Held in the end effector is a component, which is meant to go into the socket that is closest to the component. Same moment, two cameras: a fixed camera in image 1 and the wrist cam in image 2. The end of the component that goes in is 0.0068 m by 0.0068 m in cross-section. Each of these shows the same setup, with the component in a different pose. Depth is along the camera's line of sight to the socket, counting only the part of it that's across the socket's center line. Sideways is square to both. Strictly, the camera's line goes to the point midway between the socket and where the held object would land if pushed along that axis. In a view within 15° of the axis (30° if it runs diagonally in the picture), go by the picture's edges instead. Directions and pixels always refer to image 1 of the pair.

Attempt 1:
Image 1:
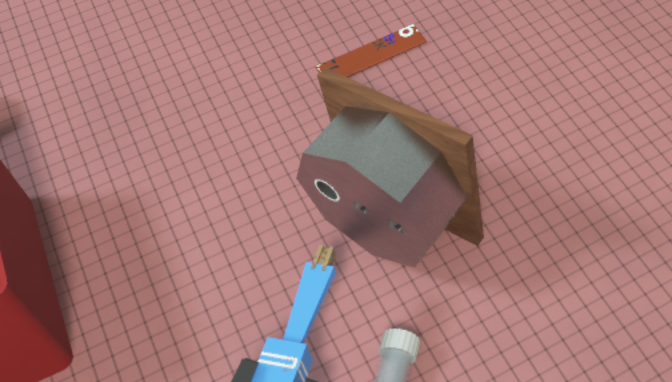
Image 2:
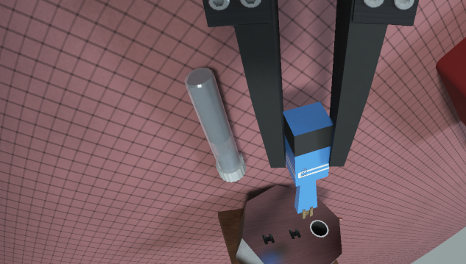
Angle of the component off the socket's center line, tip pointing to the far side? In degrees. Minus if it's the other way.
+10
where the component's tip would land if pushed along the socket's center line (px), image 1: (361, 209)

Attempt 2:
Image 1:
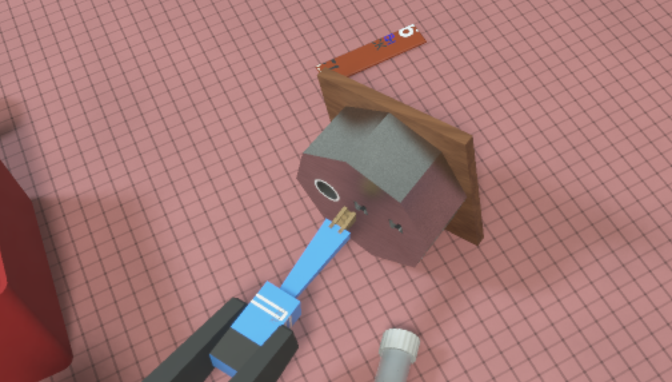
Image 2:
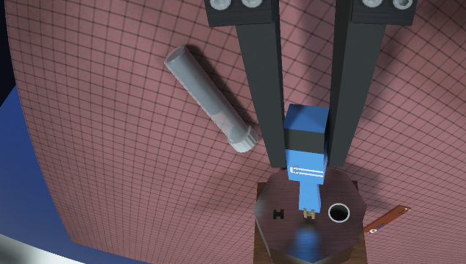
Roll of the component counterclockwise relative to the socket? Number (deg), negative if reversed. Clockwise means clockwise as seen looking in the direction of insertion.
-13
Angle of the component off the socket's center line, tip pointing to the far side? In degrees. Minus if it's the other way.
+1
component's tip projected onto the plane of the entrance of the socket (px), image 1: (358, 203)
